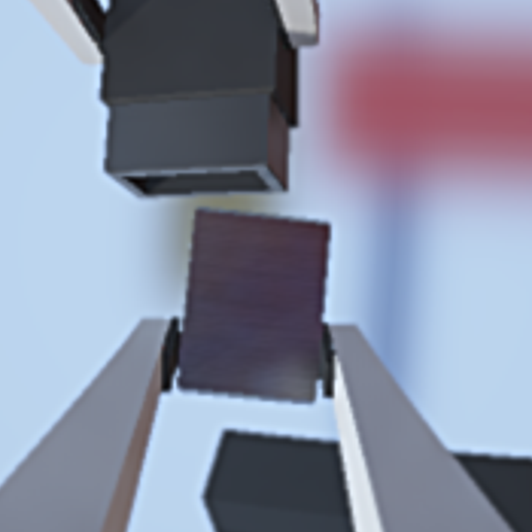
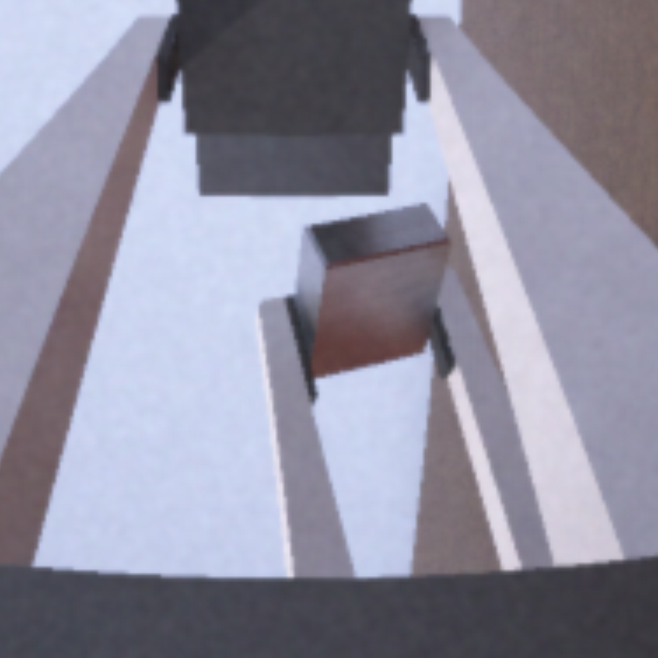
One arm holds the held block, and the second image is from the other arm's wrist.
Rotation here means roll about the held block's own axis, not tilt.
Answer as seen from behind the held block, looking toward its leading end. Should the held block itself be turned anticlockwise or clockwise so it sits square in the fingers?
Anticlockwise
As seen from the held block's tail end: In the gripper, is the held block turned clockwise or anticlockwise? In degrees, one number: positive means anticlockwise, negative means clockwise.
-4.6
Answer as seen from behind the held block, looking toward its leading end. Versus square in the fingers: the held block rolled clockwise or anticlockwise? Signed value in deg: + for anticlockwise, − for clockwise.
-4.6
